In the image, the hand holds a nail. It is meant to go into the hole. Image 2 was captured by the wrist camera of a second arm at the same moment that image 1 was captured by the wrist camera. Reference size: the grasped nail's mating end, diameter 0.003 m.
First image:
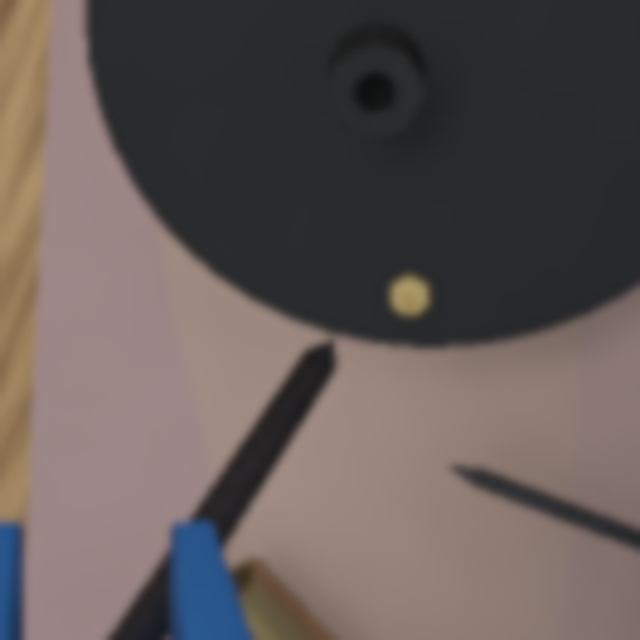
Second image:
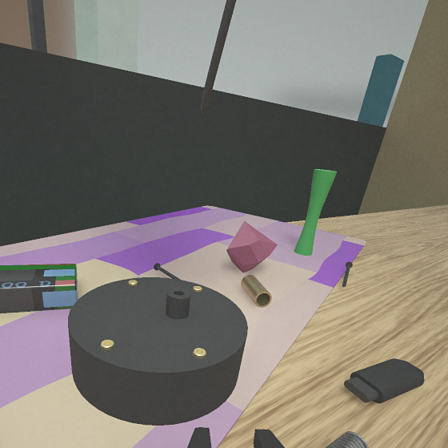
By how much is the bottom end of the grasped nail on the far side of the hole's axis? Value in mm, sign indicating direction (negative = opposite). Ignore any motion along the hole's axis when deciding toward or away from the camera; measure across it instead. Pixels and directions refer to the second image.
-2
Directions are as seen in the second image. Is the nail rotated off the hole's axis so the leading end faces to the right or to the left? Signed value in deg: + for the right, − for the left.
-10
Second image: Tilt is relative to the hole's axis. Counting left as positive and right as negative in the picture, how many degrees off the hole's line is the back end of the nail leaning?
-10°
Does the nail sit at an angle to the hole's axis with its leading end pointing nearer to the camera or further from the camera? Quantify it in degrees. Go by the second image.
7 deg further
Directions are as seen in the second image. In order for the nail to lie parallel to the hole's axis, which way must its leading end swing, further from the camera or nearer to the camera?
Nearer
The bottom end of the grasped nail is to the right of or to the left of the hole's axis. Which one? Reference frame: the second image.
Right
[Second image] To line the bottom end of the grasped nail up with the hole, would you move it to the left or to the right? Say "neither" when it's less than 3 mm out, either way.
neither
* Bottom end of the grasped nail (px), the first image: [332, 342]
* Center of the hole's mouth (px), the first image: [375, 94]
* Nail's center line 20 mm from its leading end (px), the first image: [263, 446]
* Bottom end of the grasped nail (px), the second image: [201, 116]
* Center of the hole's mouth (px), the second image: [179, 292]
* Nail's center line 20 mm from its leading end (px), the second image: [218, 49]
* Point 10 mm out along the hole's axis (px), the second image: [180, 273]
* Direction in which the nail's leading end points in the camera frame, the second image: [-0.26, 0.81, 0.53]
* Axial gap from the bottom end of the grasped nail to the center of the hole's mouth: 73 mm
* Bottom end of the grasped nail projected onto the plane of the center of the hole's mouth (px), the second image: [183, 294]
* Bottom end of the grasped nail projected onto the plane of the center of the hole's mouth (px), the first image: [352, 88]
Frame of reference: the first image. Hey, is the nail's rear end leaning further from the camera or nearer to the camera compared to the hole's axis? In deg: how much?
1 deg nearer
